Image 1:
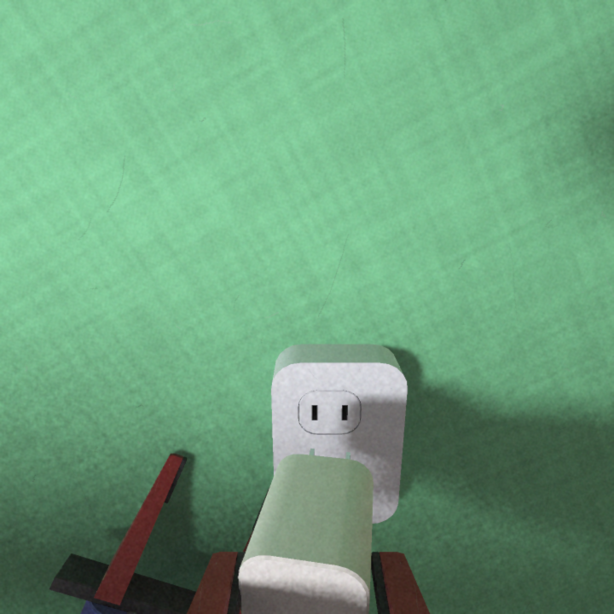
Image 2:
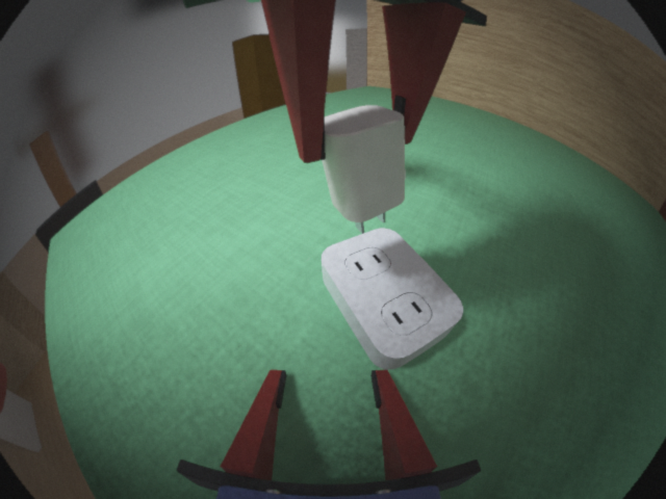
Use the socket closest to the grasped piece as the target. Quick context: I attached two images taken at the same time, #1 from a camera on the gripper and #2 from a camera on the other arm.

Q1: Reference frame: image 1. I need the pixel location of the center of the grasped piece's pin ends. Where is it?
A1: (330, 457)
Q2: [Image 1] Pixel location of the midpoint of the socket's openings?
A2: (329, 412)
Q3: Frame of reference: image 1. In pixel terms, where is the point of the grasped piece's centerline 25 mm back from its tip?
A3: (320, 508)
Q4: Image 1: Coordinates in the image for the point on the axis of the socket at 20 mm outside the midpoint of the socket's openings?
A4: (332, 441)
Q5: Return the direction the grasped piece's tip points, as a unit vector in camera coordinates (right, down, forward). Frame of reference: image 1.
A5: [0.17, -0.29, 0.94]
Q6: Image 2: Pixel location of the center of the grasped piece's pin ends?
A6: (370, 225)
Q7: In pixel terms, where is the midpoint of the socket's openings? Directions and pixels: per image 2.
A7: (368, 262)
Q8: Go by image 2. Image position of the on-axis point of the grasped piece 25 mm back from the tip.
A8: (366, 184)
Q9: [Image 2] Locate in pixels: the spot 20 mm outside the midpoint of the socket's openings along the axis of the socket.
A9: (371, 237)
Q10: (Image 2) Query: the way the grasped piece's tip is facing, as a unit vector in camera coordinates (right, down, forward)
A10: [0.19, 0.65, 0.74]
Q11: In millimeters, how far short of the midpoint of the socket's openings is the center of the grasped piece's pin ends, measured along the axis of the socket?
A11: 29 mm
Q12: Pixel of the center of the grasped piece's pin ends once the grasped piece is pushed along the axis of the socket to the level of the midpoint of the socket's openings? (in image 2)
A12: (366, 263)
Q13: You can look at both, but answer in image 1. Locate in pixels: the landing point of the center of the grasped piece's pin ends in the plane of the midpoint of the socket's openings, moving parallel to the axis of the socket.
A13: (327, 413)
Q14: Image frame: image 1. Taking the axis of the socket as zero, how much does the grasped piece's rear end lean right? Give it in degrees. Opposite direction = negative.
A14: -9
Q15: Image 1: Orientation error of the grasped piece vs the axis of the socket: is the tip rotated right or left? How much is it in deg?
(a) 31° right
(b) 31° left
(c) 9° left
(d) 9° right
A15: d
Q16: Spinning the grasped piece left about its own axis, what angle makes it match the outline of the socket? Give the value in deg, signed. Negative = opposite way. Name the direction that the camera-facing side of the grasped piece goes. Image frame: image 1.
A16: 0
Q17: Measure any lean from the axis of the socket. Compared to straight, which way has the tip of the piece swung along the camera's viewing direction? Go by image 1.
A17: Away from the camera
